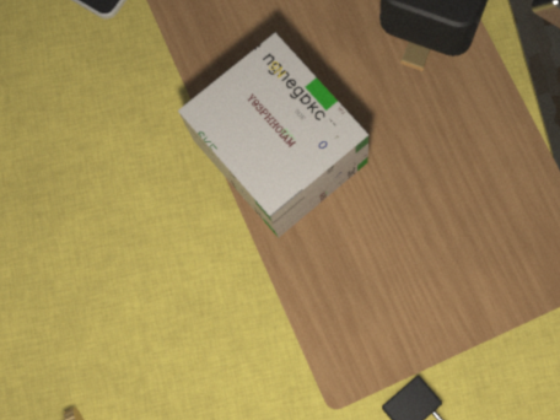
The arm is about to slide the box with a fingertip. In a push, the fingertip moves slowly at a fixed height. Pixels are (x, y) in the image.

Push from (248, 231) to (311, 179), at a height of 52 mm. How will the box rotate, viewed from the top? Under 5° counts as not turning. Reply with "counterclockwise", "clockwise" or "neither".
counterclockwise
